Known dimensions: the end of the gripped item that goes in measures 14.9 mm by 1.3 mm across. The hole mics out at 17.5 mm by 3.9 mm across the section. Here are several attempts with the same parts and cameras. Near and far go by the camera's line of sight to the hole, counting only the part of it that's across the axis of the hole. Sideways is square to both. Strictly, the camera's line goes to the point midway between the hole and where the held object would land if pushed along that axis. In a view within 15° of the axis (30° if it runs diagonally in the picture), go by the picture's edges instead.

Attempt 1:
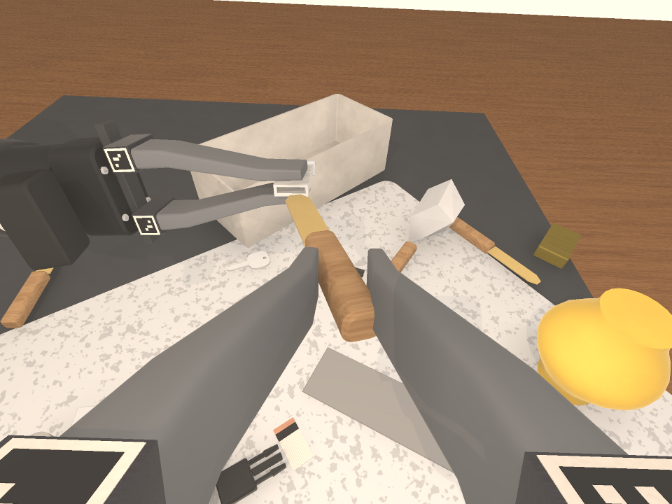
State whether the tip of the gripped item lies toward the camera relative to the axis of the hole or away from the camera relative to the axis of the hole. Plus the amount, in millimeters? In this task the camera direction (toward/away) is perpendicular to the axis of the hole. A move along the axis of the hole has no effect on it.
Away, 1.3 mm
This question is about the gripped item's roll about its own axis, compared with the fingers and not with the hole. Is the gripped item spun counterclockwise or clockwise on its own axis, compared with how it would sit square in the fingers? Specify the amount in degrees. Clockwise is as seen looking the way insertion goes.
Counterclockwise, 0.3°
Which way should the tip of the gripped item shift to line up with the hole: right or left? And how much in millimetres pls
Left, 3.4 mm
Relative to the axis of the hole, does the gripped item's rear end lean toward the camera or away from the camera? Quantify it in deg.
Toward, 8.3°
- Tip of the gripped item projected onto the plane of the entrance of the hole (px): [295, 194]
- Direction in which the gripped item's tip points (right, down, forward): [-0.28, -0.50, 0.82]

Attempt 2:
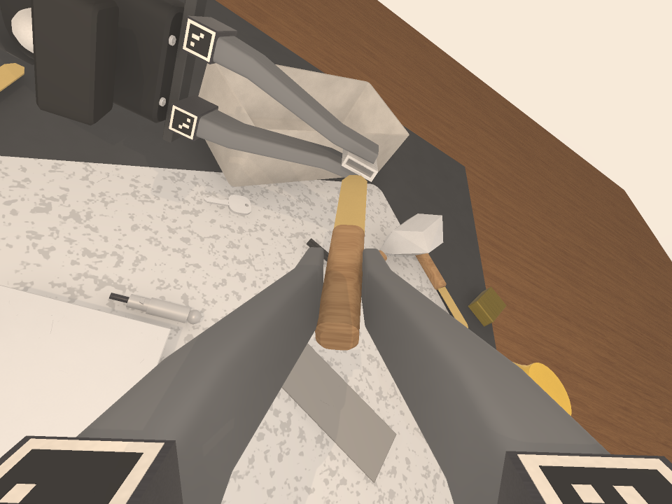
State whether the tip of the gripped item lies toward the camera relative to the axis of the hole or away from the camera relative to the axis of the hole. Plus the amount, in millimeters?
Away, 4.2 mm
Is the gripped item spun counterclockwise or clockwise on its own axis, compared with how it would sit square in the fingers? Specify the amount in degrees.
Counterclockwise, 0.2°
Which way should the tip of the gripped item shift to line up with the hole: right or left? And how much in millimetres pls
Right, 2.7 mm
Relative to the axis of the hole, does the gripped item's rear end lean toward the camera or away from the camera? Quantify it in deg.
Away, 3.8°
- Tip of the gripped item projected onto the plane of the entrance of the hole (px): [355, 175]
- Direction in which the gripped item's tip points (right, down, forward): [0.09, -0.62, 0.78]

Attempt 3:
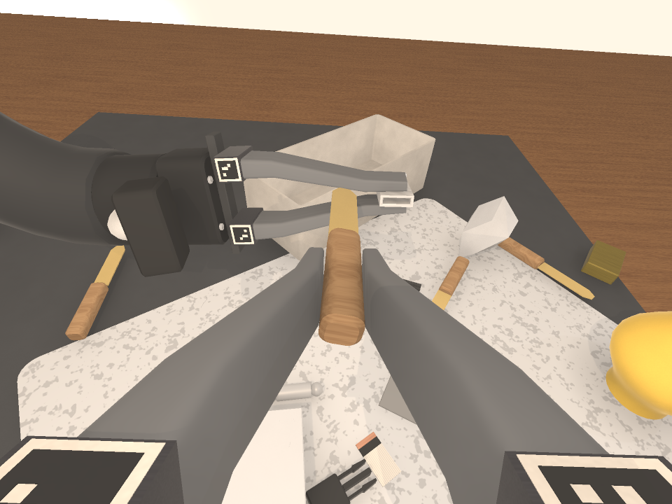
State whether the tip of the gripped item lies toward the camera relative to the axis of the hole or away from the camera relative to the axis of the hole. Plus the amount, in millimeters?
Toward, 15.6 mm
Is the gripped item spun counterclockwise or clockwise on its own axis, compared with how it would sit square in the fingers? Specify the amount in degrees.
Clockwise, 11.1°
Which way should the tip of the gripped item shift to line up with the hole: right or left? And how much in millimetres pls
Right, 30.6 mm
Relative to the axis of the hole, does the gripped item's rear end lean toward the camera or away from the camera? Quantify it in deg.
Away, 2.9°
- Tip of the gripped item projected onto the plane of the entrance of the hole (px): [344, 188]
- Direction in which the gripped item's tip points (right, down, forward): [0.03, -0.54, 0.84]

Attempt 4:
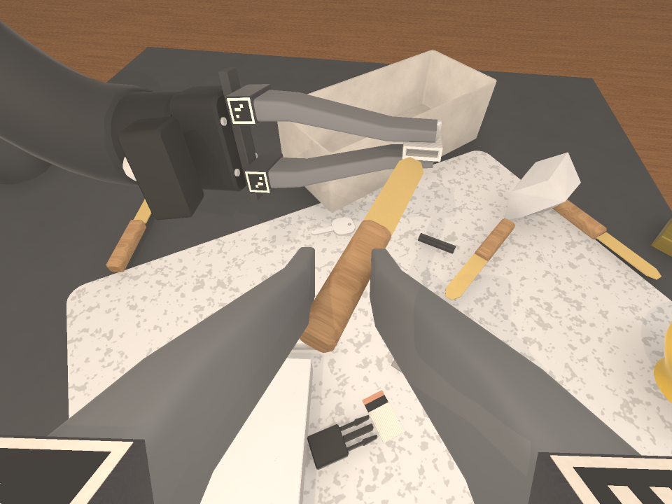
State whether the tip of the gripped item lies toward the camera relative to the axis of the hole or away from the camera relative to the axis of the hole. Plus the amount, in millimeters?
Away, 2.7 mm
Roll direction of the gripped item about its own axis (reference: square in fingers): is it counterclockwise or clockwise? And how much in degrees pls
Clockwise, 13.5°
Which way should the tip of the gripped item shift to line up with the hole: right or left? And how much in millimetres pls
Right, 3.7 mm
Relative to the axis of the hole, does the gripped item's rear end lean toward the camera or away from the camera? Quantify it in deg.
Away, 7.5°
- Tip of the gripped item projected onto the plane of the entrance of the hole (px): [415, 158]
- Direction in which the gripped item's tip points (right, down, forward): [0.43, -0.68, 0.59]

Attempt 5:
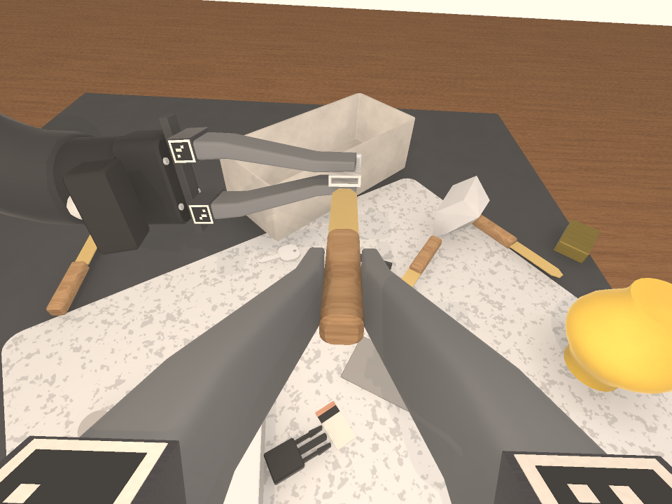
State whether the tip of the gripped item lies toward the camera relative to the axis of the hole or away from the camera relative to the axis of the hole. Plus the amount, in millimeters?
0.0 mm
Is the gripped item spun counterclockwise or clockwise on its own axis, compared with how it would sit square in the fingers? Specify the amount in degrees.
0.0°
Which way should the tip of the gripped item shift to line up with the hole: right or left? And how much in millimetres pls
0.0 mm
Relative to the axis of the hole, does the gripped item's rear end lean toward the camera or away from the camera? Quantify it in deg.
0.0°
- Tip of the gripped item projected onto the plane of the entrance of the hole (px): [344, 181]
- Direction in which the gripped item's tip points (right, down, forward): [0.03, -0.54, 0.84]

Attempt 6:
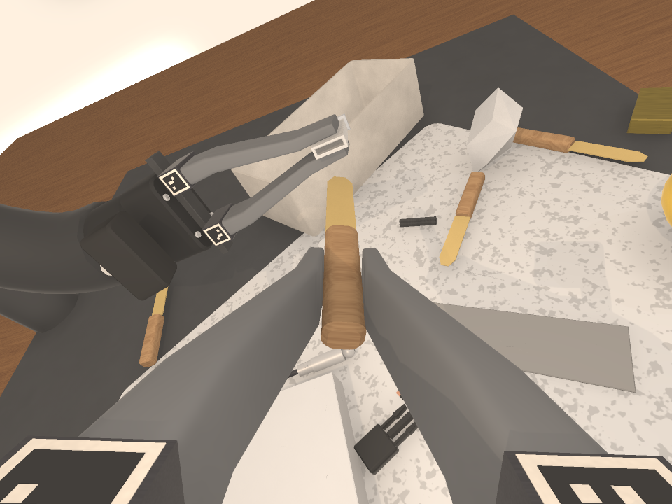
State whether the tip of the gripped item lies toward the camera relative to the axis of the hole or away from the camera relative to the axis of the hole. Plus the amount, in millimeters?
Away, 15.6 mm
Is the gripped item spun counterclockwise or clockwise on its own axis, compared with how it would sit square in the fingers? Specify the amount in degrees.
Clockwise, 5.3°
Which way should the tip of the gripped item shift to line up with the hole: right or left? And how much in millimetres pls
Left, 7.1 mm
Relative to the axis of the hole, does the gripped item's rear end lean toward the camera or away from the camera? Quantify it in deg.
Away, 3.0°
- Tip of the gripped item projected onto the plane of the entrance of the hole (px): [339, 172]
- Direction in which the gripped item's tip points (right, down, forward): [0.00, -0.61, 0.79]

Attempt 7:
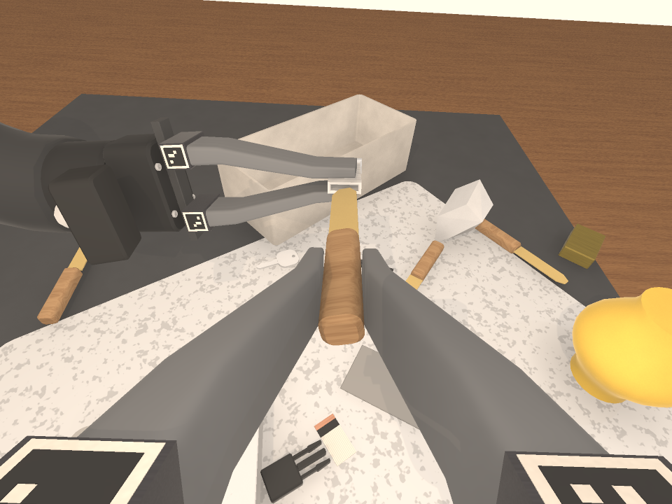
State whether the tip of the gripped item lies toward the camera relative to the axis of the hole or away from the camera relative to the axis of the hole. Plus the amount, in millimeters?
0.0 mm
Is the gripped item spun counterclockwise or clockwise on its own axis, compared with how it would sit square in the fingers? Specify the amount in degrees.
Counterclockwise, 11.5°
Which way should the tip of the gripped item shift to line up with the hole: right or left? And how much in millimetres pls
0.0 mm
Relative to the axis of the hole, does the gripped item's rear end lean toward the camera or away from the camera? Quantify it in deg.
0.0°
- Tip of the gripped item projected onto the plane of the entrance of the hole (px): [344, 188]
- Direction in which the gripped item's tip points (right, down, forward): [0.03, -0.54, 0.84]

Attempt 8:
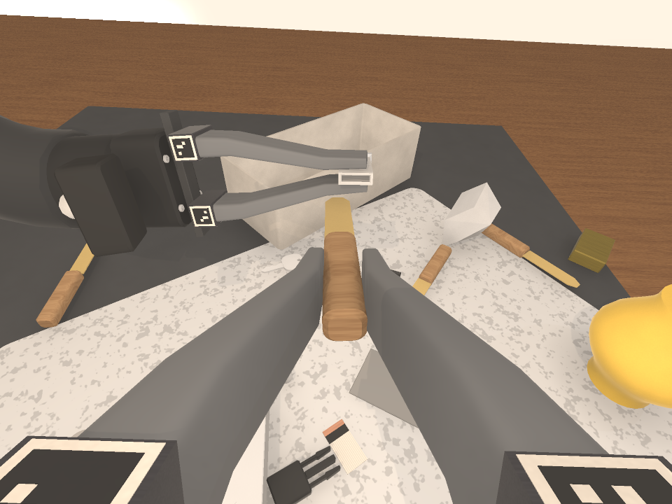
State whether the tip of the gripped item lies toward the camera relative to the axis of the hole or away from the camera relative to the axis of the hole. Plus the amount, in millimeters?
Away, 12.3 mm
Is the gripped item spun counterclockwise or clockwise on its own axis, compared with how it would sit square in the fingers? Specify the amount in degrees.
Counterclockwise, 1.9°
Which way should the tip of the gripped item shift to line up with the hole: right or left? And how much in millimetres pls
Right, 11.4 mm
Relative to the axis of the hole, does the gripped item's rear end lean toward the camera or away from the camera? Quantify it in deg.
Toward, 0.9°
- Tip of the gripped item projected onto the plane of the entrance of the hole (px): [337, 197]
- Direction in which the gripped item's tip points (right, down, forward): [-0.02, -0.49, 0.87]
